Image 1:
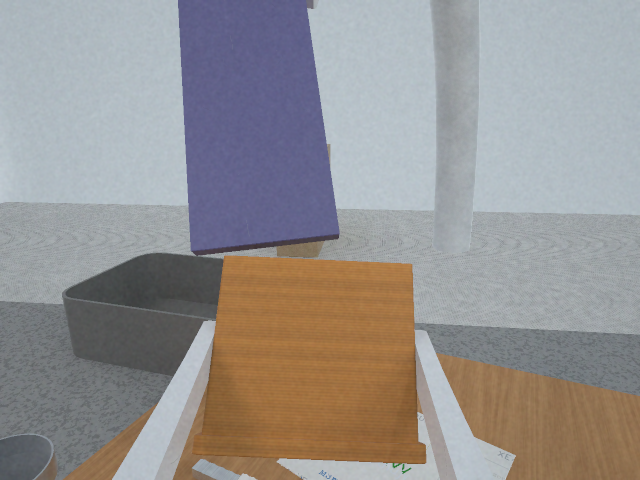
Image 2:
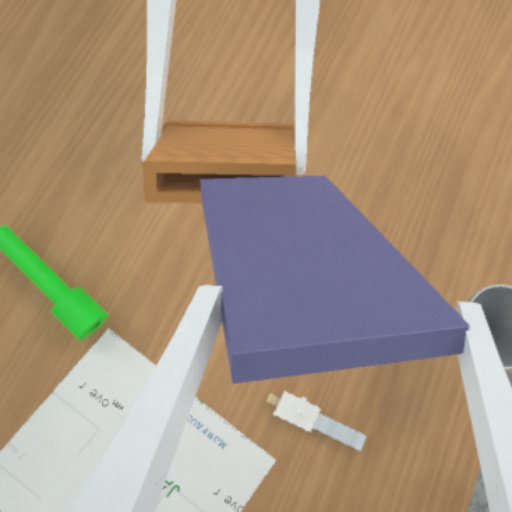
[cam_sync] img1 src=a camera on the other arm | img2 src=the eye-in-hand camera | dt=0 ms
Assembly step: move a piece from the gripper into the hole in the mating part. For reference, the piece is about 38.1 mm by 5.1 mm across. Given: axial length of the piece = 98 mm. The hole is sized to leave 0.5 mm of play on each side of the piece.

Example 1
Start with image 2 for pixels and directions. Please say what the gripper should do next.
Tilt the piece's rear end 8.8 degrees left and 6.8 degrees away from the camera, pivoting on its tip. Move the piece 13.2 mm left and 3.6 mm away from the camera. Then guide it straight in.
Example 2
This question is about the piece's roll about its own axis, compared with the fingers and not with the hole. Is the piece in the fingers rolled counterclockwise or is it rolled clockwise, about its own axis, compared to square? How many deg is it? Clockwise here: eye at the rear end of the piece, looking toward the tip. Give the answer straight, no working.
1.4 degrees counterclockwise
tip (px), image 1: (267, 245)
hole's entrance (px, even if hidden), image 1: (318, 267)
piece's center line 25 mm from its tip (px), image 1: (258, 158)
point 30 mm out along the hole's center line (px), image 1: (322, 166)
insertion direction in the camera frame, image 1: [-0.04, 0.94, -0.35]
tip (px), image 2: (264, 185)
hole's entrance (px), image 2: (221, 183)
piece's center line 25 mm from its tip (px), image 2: (278, 209)
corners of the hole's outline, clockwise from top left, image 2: (155, 172), (284, 175), (283, 193), (156, 191)
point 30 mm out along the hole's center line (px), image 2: (210, 223)
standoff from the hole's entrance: 4.9 mm
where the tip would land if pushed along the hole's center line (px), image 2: (265, 179)
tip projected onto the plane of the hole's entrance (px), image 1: (265, 263)
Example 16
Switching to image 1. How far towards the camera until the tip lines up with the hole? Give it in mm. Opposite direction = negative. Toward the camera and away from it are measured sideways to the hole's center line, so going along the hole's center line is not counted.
-0.6
